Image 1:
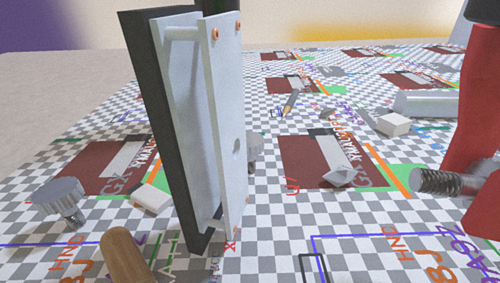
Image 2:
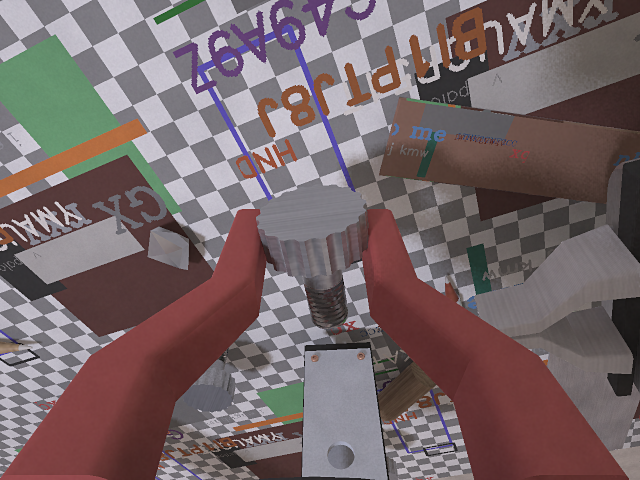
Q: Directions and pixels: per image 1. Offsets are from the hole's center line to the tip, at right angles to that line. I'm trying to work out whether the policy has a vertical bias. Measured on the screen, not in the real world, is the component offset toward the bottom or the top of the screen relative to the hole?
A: Bottom
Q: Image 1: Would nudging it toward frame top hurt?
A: No
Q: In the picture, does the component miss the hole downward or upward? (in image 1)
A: It misses downward in the picture.
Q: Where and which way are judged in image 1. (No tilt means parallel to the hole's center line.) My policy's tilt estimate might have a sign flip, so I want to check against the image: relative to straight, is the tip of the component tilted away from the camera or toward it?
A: The tip is tilted toward the camera.
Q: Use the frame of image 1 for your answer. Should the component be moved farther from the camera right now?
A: No
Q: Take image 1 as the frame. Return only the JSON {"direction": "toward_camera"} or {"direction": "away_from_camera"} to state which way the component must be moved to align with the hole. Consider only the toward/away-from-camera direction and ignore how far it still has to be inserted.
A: {"direction": "toward_camera"}
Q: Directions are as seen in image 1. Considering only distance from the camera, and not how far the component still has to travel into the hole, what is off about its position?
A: It is too far from the camera
